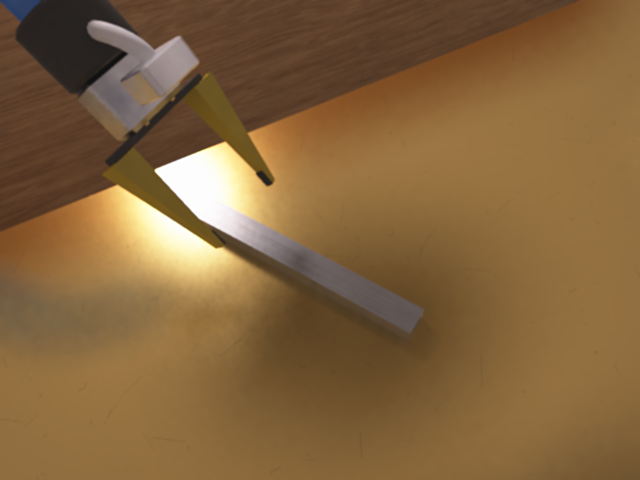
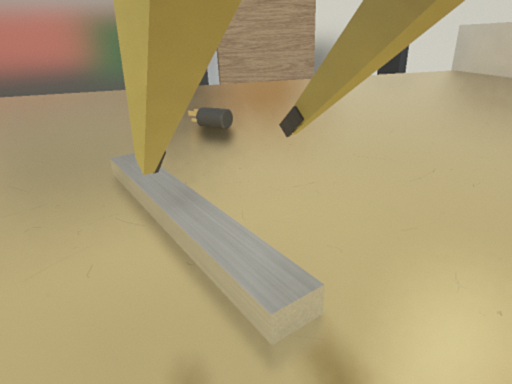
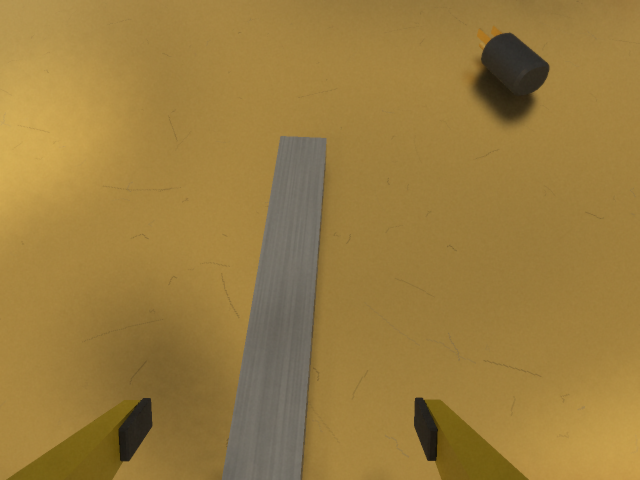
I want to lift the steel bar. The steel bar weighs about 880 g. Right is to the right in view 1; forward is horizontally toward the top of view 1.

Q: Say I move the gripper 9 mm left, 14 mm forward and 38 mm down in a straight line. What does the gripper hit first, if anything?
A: Nothing
